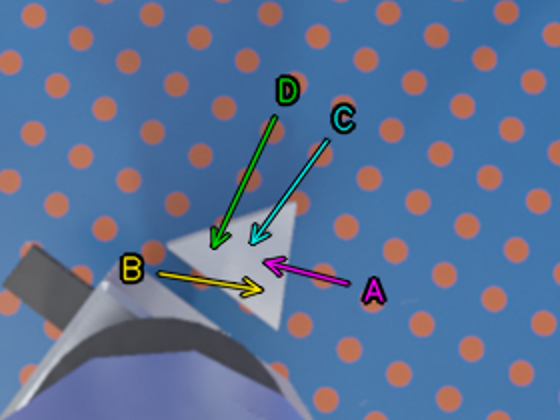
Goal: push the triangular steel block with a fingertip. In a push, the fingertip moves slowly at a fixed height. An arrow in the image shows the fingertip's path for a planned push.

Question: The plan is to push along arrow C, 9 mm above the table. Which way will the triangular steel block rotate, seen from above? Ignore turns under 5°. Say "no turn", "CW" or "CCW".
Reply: CW
